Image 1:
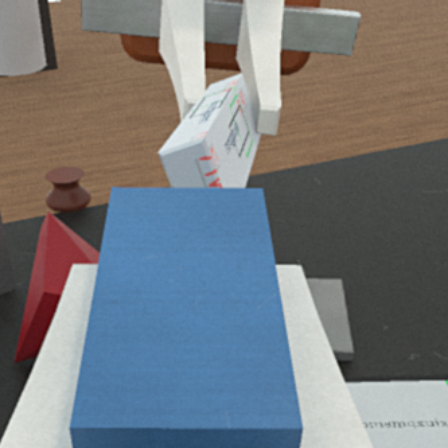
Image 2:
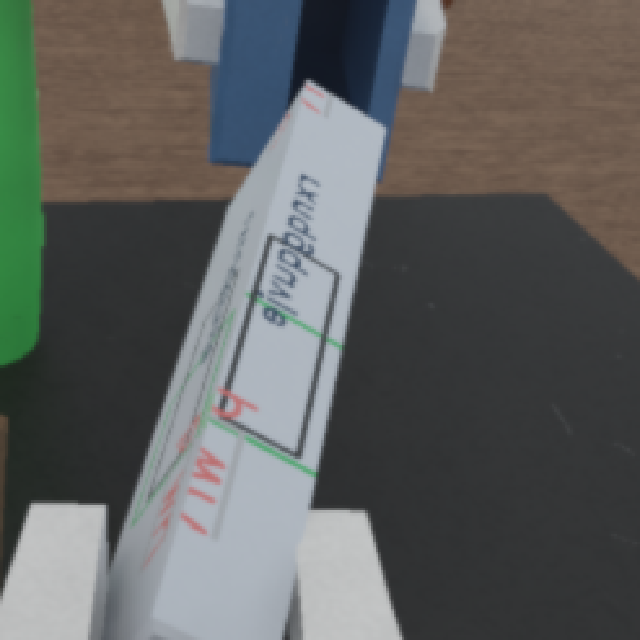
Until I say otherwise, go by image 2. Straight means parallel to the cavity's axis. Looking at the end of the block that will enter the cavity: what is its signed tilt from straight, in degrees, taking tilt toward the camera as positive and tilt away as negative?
7°
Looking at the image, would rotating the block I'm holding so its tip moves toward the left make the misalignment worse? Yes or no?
No
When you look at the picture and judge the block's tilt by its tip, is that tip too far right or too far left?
The tip is too far right.
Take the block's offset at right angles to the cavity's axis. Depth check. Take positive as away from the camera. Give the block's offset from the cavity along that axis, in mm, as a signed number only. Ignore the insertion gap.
+0.8
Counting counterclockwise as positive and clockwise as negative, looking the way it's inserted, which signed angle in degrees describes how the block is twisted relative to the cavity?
-22°
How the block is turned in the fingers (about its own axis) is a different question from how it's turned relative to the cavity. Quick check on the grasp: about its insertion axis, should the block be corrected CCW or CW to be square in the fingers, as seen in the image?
CCW
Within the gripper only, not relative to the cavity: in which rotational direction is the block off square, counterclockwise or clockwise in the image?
Clockwise
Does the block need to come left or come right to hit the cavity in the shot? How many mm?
Right, 5.4 mm
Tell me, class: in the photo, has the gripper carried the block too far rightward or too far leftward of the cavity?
It has carried it too far leftward.
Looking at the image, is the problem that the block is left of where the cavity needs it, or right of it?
It's left of it.
